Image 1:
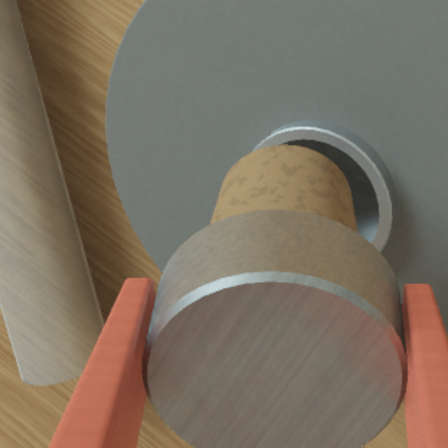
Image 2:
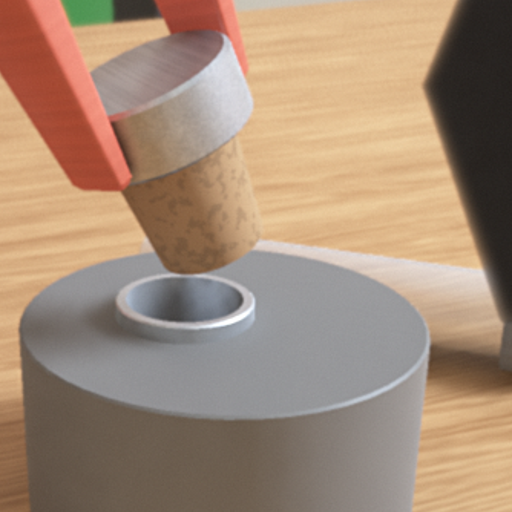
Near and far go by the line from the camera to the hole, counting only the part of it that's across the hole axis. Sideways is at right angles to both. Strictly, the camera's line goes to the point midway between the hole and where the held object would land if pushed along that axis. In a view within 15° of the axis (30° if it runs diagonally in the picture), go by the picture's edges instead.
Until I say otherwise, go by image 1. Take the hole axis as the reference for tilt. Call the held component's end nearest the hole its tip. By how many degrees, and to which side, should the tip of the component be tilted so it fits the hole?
23° to the right
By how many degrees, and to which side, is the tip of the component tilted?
23° to the left
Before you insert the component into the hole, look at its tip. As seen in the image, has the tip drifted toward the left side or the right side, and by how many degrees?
The left side, 23 degrees
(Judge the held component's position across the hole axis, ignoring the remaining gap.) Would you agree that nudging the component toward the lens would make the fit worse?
Yes
